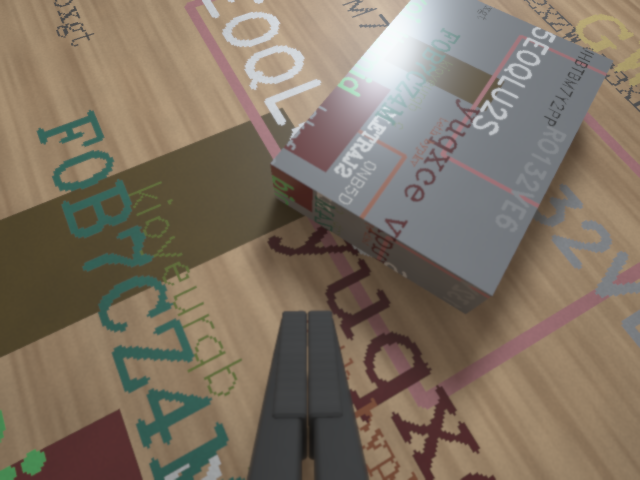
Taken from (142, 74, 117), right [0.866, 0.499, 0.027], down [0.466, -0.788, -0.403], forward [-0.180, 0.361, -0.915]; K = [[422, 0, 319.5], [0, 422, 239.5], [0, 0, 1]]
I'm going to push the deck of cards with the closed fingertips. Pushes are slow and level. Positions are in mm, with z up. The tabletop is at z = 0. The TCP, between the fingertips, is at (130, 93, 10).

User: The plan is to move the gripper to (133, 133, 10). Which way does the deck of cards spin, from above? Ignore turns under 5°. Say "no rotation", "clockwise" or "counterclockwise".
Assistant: no rotation

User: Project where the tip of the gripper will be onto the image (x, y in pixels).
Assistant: (385, 215)

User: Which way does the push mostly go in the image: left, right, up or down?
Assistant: up

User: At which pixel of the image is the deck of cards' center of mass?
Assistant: (445, 128)

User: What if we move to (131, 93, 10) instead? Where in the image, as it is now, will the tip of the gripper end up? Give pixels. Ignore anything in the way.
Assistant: (309, 330)

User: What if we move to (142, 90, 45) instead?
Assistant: (356, 338)

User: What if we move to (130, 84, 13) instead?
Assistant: (287, 360)

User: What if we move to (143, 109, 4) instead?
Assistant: (375, 308)
